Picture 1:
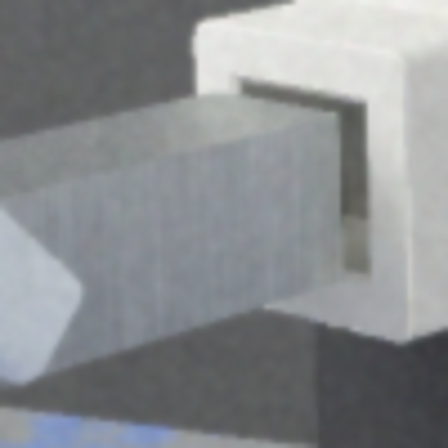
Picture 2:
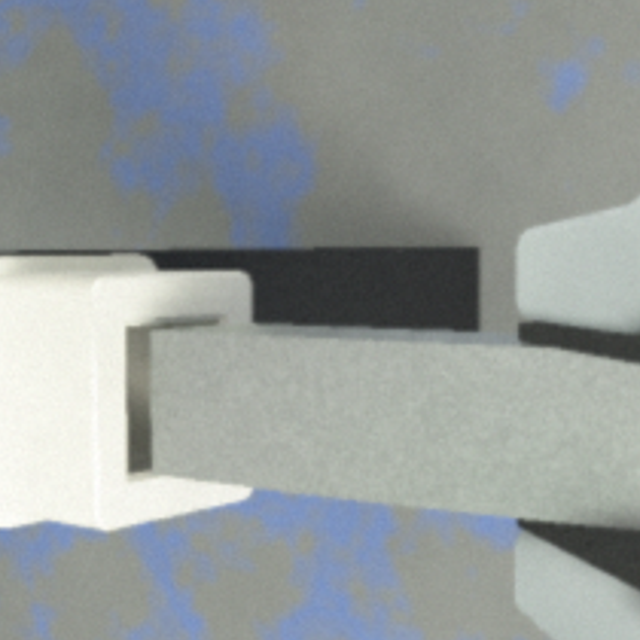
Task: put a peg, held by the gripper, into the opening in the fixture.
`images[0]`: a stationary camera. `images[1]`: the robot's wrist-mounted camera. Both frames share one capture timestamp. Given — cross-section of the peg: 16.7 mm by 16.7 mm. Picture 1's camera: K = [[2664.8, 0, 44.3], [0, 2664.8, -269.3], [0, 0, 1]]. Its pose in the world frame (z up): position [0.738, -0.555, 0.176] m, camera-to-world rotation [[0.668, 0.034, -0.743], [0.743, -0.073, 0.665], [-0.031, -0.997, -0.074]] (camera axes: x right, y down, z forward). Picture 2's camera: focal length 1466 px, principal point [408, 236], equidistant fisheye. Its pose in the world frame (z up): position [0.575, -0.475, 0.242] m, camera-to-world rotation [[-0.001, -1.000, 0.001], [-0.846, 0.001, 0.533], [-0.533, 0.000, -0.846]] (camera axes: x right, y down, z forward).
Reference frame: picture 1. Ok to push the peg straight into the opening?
Yes. It's lined up and straight, so slide it straight in.
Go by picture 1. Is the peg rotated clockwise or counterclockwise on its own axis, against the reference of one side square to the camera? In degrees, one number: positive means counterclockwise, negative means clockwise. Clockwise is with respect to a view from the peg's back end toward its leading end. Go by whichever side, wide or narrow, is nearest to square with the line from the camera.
-20
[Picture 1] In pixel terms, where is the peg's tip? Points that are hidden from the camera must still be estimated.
[285, 182]
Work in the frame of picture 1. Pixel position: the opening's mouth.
[298, 177]
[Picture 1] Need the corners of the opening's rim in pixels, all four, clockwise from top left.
[234, 82], [360, 105], [364, 277], [238, 246]
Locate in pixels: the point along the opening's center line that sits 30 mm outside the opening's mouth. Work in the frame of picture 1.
[80, 236]
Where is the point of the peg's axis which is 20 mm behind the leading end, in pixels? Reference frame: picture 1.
[143, 220]
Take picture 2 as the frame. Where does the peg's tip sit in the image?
[191, 396]
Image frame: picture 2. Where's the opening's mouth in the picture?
[179, 395]
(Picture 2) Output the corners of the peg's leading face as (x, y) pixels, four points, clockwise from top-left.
[149, 338], [229, 331], [231, 449], [151, 464]
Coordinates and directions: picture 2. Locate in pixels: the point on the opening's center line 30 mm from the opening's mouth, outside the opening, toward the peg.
[389, 412]
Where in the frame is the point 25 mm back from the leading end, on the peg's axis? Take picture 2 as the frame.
[365, 410]
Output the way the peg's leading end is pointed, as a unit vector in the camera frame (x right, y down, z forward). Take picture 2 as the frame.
[-0.85, 0.00, 0.53]
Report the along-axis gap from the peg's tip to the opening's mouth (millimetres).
1.9
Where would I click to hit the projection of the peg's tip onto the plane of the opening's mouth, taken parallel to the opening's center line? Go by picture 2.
[180, 395]
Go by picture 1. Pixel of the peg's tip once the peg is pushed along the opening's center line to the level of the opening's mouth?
[298, 178]
